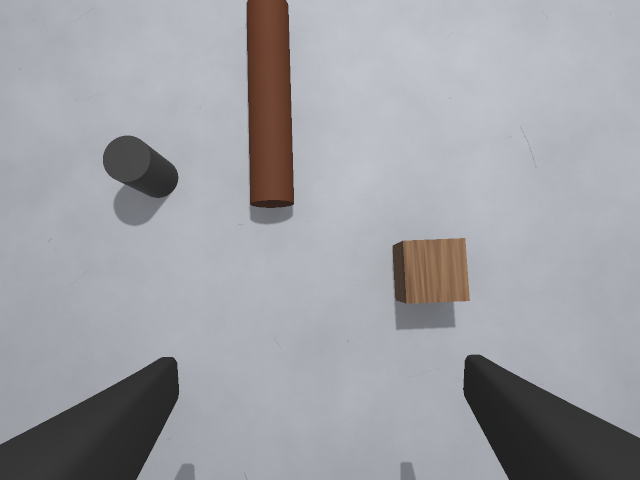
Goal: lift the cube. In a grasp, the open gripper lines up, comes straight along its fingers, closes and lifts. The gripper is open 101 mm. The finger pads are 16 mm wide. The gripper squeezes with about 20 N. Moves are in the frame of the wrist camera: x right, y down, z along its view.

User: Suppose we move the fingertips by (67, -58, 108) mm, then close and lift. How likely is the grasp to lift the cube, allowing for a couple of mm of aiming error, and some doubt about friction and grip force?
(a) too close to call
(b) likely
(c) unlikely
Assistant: a

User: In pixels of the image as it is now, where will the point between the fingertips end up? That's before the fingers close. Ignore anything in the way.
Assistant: (430, 224)

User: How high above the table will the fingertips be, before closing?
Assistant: 30 mm
